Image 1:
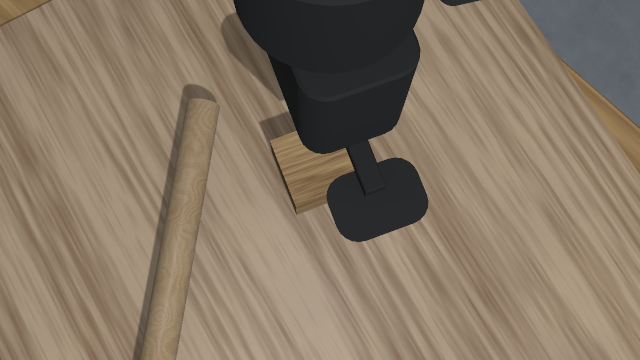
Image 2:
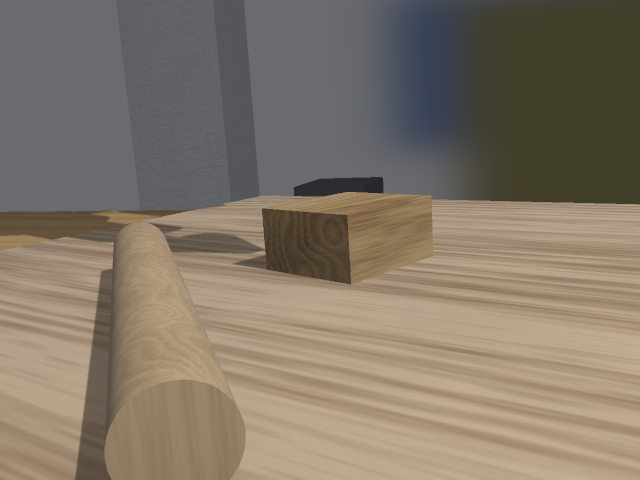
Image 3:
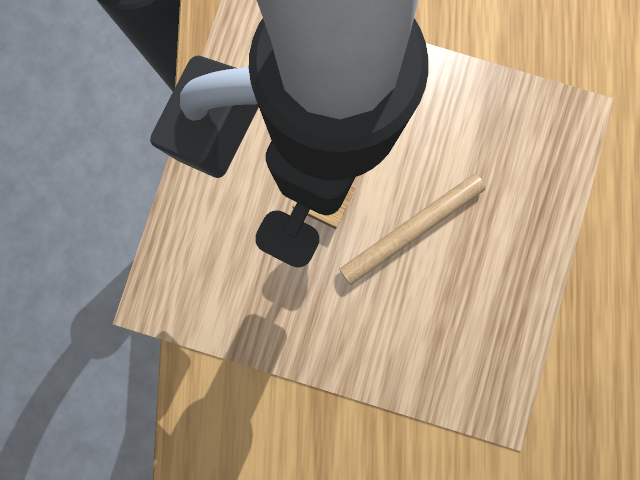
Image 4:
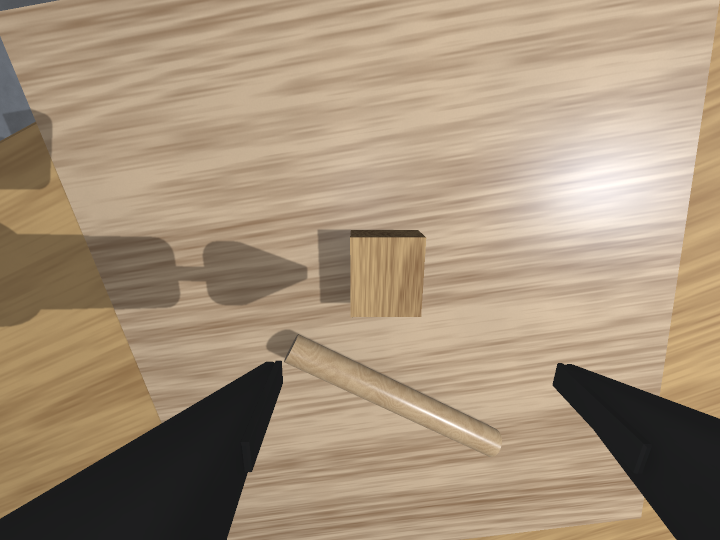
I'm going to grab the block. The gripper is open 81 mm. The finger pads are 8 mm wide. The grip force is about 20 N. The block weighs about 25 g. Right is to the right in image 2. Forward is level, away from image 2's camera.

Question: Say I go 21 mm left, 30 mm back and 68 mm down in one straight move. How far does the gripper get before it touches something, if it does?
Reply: All the way
